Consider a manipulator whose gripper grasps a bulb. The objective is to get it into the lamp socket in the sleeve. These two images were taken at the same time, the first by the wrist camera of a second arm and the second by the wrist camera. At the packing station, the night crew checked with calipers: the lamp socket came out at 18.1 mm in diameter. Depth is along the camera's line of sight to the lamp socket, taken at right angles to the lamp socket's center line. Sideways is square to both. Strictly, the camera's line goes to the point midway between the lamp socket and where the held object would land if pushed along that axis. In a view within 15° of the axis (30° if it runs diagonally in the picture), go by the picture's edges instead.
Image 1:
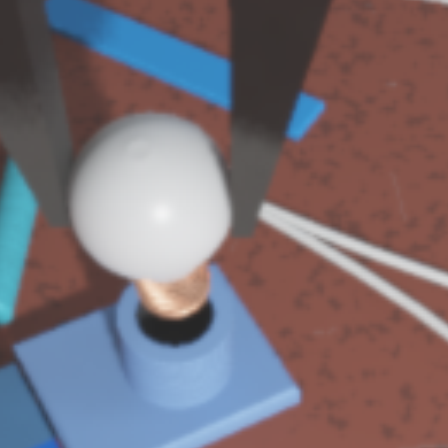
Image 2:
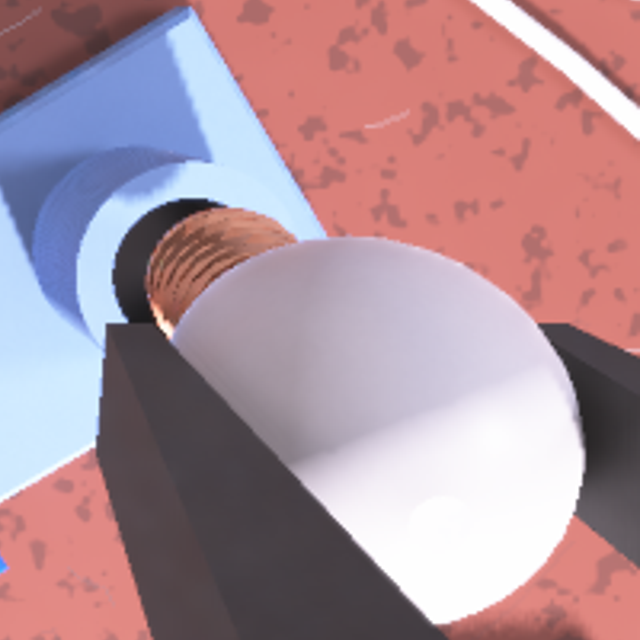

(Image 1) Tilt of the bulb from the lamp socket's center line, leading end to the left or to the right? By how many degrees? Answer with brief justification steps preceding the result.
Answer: Leading end at (173, 284)
50 mm back along its center line: (141, 159)
If it were straight, that would be at (165, 125)
The difference has a component of 25.8 px to the left
At about 5.32 px/mm, that's 25.8 / 5.32 = 4.8 mm
Its tail end leans asin(4.8 / 50) = 6° that way, so its leading end points to the right
Final answer: right, 6 deg
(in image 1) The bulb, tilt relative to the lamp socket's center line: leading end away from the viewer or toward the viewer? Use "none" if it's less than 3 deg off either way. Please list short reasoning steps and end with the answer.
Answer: Leading end at (173, 284)
50 mm back along its center line: (141, 159)
If it were straight, that would be at (165, 125)
The difference has a component of 29.7 px toward the viewer
At about 3.86 px/mm, that's 29.7 / 3.86 = 7.7 mm
Its tail end leans asin(7.7 / 50) = 9° that way, so its leading end points away from the viewer
Final answer: away
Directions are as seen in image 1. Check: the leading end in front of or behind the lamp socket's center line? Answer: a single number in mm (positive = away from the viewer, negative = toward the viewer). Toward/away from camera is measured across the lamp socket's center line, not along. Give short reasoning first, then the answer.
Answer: Image 1: leading end at (173, 284), lamp socket at (174, 314)
Image 2: leading end at (221, 276), lamp socket at (190, 274)
Let g be the gap along the axis, d the offset away from image 1's camera, and s the offset to the right in image 1
s ≈ 0.1 mm
In image 1 it looks 6.6 mm out along the axis: 0.58 g + 0.81 d = 6.6
In image 2 it looks 2.9 mm out along the axis: 0.39 g - 0.52 d + 0.76 s = 2.9
Solving: g = 9.3 mm, d = 1.5 mm
Final answer: 1.5
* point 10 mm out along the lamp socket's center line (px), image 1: (173, 287)
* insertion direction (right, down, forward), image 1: [-0.01, 0.63, 0.77]
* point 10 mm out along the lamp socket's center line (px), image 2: (224, 291)
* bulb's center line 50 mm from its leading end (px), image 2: (423, 504)
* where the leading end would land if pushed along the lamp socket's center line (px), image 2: (190, 261)
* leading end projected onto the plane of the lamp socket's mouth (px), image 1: (175, 308)
